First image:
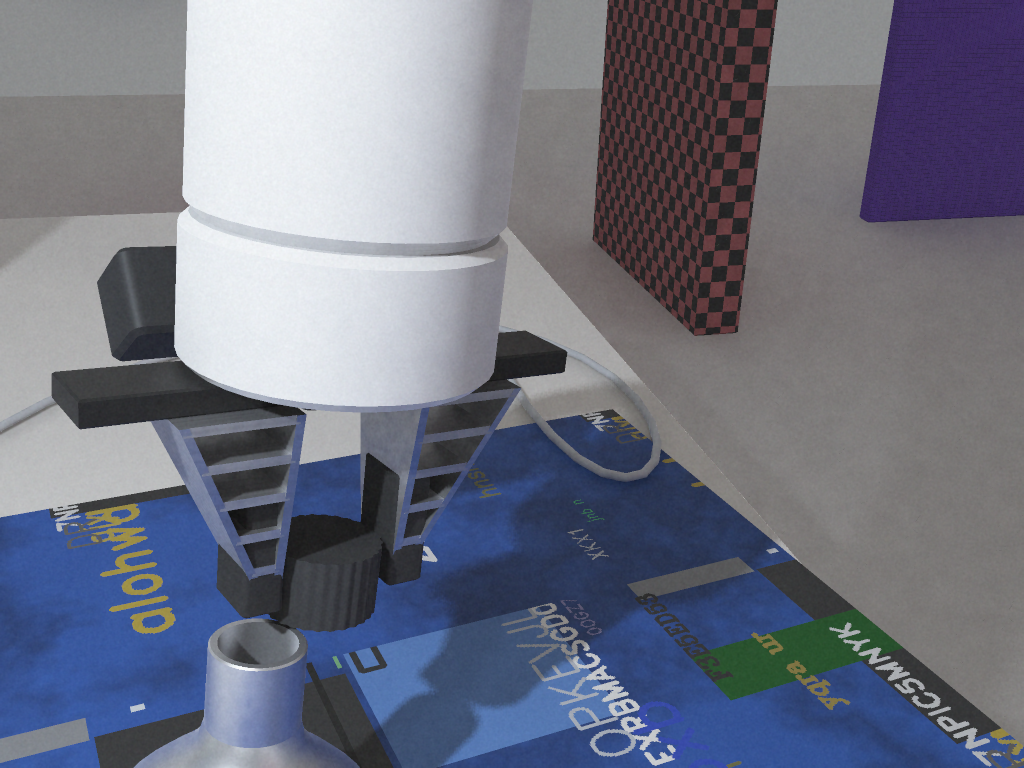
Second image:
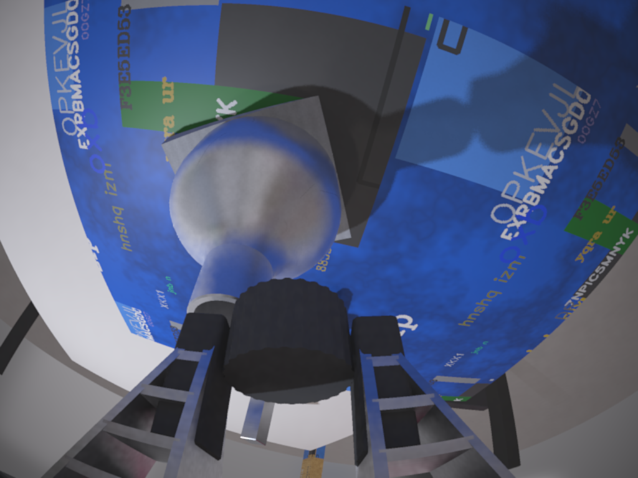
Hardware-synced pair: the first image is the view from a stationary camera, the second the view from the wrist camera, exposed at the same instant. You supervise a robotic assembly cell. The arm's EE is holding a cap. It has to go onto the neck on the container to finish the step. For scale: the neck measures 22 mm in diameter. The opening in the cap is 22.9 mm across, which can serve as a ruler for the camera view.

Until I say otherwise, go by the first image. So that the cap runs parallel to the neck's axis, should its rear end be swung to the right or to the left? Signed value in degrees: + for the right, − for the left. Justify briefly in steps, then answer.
Leading end at [317, 602]
10 mm back along its center line: [322, 564]
If it were straight, that would be at [321, 564]
The difference has a component of 0.7 px to the right
At about 4.32 px/mm, that's 0.7 / 4.32 = 0.2 mm
Its rear end leans asin(0.2 / 10) = 1° that way, so its leading end points to the left
Answer: -1
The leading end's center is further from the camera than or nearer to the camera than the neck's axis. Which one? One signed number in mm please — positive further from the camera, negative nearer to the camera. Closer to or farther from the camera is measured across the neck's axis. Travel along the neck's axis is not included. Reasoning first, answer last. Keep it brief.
The first image: leading end at [317, 602], neck at [258, 642]
The second image: leading end at [290, 317], neck at [225, 322]
Let g be the gap along the axis, d the offset away from the first image's camera, and s the offset to the right in the first image
s ≈ 12.7 mm
In the first image it looks 9.5 mm out along the axis: 0.86 g + 0.52 d - 0.01 s = 9.5
In the second image it looks -4.5 mm out along the axis: 0.82 g - 0.56 d + 0.08 s = -4.5
Solving: g = 2.8 mm, d = 13.9 mm
Answer: 13.9
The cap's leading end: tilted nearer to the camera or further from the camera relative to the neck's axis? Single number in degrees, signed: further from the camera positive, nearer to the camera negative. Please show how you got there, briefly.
If it were straight, the cap would be seen about 61° from end-on
It's seen about 62° from end-on
Its rear end leans 62 - 61 = 1° further from the camera, so its leading end points nearer to the camera
Answer: -1
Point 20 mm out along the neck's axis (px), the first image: [264, 562]
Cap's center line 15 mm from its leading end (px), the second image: [288, 373]
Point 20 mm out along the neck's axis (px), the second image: [212, 390]
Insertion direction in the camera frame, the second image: [-0.02, -0.61, 0.79]
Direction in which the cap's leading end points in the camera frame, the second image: [-0.04, -0.60, 0.80]
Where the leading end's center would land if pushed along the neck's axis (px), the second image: [290, 308]
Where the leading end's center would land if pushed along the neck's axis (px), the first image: [316, 613]
